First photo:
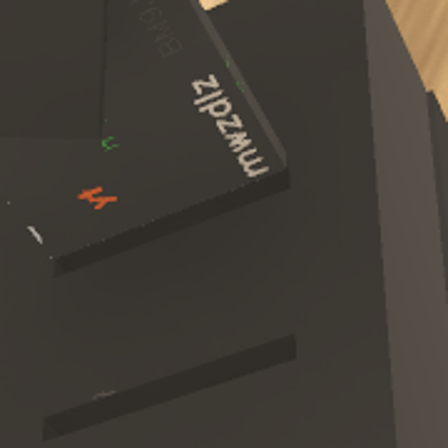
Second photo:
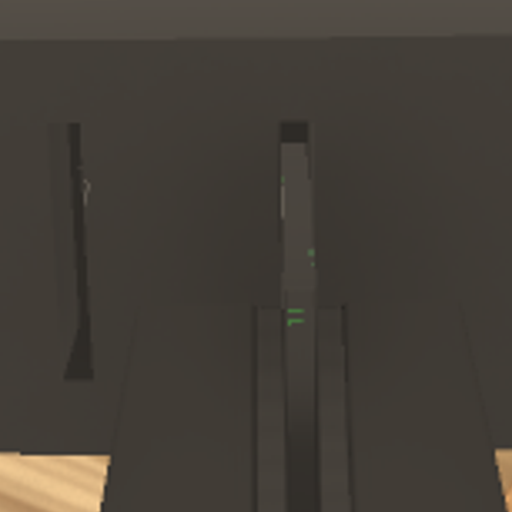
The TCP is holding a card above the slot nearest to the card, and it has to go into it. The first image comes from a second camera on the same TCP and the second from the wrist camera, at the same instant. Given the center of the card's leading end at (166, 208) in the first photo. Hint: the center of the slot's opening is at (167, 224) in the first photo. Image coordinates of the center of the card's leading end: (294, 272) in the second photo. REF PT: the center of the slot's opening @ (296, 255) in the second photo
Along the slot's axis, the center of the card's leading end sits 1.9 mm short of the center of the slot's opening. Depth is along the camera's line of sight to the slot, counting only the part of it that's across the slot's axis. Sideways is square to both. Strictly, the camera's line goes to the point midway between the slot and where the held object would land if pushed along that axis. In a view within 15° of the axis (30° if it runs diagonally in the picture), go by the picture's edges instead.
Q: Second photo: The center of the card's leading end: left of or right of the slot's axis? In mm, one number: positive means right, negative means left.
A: -0.2

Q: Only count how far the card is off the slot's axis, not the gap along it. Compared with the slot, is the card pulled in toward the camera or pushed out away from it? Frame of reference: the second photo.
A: Pushed out
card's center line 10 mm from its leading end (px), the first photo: (115, 132)
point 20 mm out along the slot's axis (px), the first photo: (60, 68)
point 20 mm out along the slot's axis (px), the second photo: (300, 351)
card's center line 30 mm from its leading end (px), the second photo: (301, 436)
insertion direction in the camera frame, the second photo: [-0.01, -0.19, 0.98]
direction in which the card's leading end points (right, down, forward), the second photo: [-0.01, -0.19, 0.98]
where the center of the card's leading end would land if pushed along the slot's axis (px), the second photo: (294, 264)
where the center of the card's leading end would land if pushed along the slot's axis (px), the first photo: (175, 222)
